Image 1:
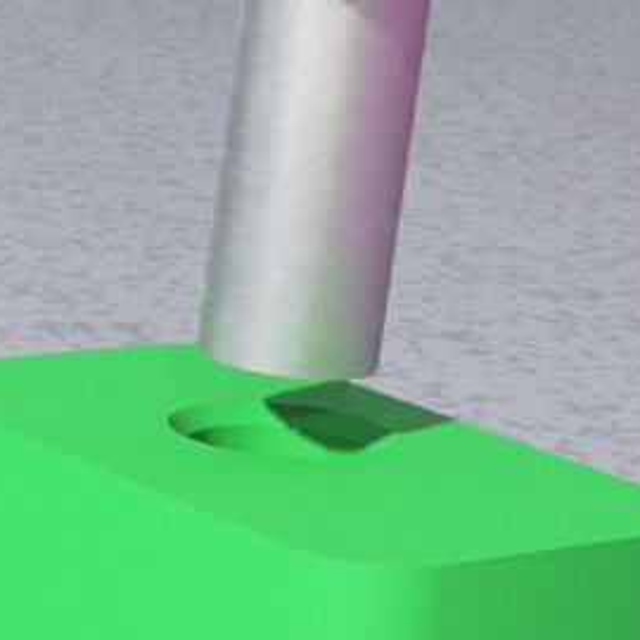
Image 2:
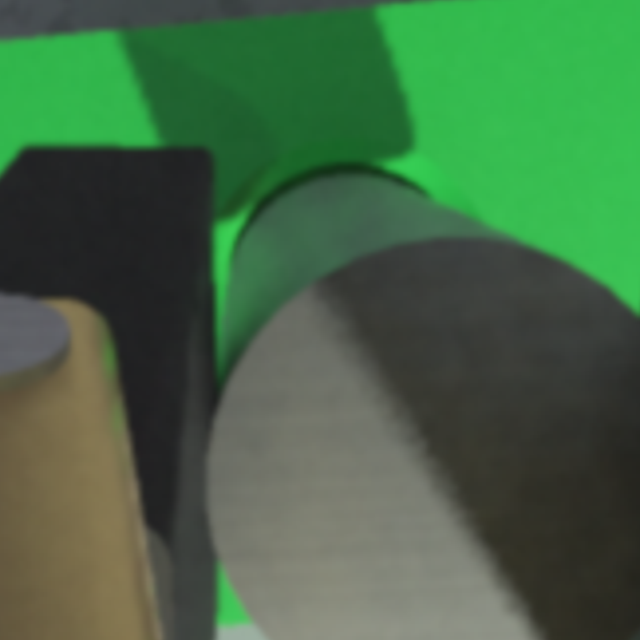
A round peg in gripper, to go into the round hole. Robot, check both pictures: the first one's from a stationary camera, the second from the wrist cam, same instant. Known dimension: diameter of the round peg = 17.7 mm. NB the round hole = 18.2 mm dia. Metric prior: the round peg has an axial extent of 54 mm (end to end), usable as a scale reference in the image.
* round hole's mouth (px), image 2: [348, 287]
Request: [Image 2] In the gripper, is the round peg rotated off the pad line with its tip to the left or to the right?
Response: left
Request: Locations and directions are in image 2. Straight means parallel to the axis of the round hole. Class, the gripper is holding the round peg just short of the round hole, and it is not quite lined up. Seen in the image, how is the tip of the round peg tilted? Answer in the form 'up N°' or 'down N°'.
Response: down 3°
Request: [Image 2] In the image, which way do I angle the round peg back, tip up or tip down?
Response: Tip up
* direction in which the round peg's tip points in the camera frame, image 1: [-0.14, 0.98, 0.17]
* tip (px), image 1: [286, 356]
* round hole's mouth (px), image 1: [280, 429]
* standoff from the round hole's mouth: 7 mm
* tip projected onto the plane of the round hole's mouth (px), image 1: [280, 429]
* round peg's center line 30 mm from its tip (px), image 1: [329, 49]
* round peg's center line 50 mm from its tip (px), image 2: [439, 458]
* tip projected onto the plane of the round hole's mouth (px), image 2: [348, 287]
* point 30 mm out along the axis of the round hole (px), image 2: [367, 371]
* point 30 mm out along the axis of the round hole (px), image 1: [306, 122]
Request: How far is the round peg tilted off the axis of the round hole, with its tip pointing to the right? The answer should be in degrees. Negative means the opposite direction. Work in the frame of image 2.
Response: -2
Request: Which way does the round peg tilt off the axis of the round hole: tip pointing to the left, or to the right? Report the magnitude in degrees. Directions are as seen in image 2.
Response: left, 2°
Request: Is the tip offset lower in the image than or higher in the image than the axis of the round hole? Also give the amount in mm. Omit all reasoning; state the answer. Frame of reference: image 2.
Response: 0 mm
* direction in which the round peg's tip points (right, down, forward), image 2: [-0.01, -0.18, 0.98]
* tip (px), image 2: [351, 303]
